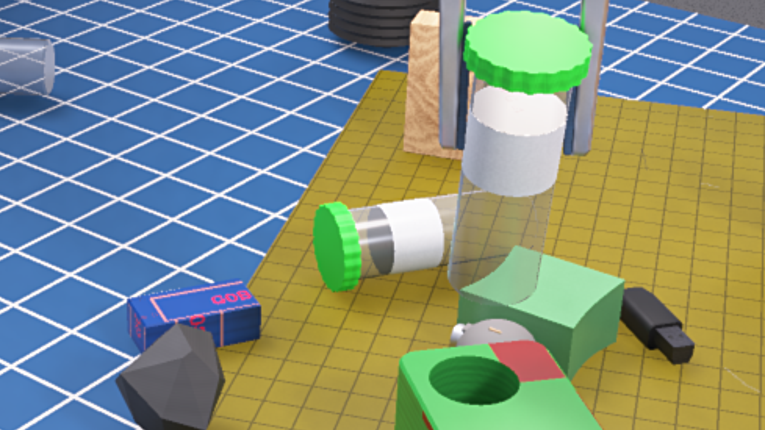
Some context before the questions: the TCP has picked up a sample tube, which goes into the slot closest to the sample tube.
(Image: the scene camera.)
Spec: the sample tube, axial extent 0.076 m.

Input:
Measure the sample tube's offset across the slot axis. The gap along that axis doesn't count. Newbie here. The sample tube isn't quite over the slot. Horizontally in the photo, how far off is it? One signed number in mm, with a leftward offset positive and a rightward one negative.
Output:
-2.2 mm
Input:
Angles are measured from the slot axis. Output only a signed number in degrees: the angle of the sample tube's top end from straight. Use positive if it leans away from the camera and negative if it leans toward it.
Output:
-9
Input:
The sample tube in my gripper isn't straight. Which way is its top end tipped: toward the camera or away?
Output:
Toward the camera.
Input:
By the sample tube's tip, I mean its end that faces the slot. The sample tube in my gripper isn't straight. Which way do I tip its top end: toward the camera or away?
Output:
Away from the camera.
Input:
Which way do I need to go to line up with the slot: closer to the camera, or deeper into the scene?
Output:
Closer to the camera.
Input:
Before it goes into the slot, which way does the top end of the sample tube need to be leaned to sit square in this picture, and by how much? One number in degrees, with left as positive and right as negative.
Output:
3°
